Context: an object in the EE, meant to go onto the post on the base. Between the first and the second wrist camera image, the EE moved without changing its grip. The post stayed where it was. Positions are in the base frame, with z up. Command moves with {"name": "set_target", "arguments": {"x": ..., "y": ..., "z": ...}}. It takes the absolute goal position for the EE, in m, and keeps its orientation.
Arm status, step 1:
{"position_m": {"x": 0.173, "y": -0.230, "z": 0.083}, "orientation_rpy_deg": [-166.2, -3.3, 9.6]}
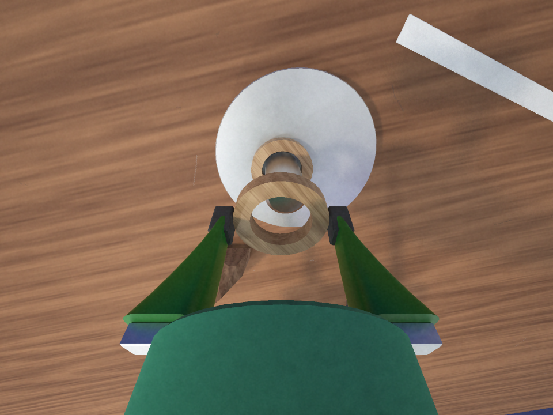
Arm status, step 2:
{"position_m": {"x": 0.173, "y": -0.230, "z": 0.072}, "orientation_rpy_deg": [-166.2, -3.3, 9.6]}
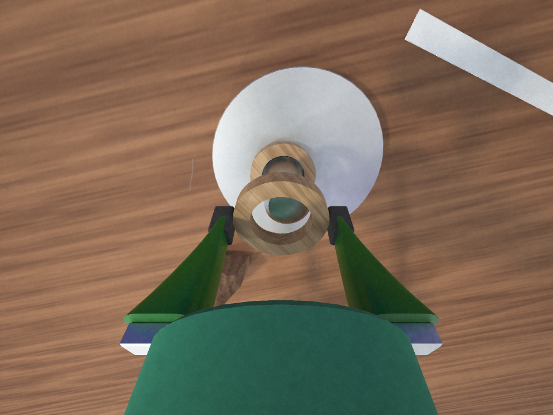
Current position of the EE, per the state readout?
{"x": 0.173, "y": -0.230, "z": 0.072}
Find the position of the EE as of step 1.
{"x": 0.173, "y": -0.230, "z": 0.083}
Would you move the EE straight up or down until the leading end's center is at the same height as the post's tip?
{"name": "set_target", "arguments": {"x": 0.173, "y": -0.230, "z": 0.067}}
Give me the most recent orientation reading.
[-166.2, -3.3, 9.6]
